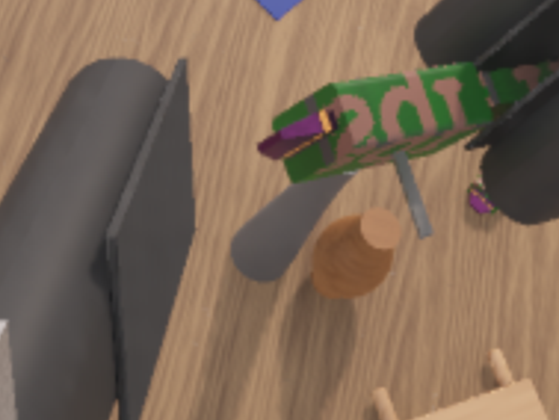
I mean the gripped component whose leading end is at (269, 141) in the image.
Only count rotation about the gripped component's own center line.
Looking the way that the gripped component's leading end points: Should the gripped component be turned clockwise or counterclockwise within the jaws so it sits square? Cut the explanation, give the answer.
Clockwise
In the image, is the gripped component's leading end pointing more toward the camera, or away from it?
Toward
